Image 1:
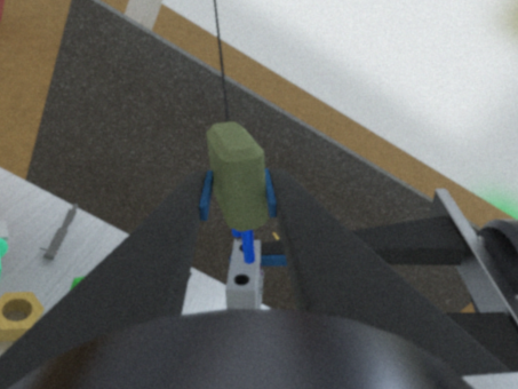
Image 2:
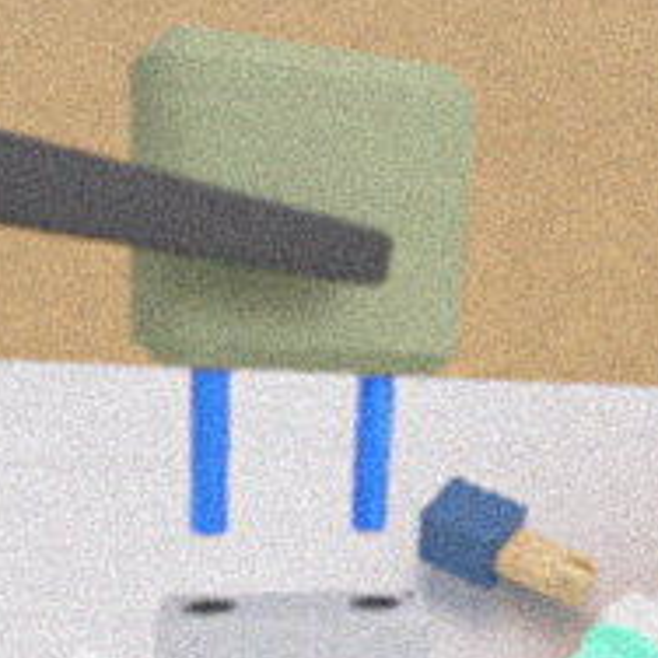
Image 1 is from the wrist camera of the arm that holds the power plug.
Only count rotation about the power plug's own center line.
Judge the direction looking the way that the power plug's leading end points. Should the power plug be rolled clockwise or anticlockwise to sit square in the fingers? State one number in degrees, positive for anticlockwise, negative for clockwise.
-14
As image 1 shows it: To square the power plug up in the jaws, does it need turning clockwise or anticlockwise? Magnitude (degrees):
clockwise, 14 degrees
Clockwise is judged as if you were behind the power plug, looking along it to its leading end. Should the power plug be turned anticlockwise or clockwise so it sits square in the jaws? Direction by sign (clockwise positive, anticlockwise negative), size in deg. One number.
14
